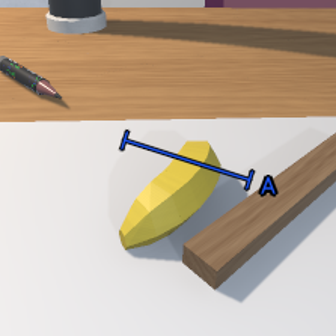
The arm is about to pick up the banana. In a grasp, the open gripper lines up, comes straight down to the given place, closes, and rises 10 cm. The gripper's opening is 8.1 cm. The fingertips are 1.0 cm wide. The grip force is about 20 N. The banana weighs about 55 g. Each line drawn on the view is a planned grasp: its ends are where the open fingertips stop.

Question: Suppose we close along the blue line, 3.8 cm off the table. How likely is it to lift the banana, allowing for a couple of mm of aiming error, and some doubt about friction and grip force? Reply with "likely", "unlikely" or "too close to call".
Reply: unlikely
